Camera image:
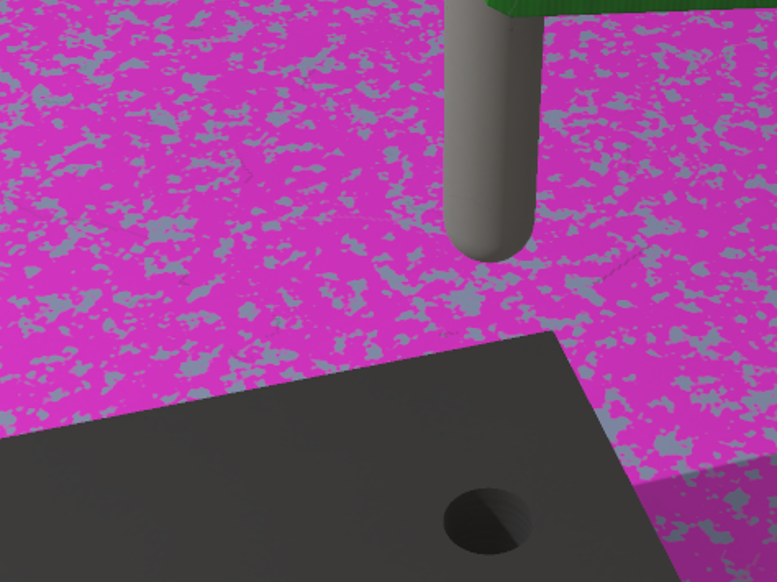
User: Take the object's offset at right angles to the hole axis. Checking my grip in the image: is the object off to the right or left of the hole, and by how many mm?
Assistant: Left, 0.8 mm
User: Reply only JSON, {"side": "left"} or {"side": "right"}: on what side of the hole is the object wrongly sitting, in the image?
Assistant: {"side": "left"}
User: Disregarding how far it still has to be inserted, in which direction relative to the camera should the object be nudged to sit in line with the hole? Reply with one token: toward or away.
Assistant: toward
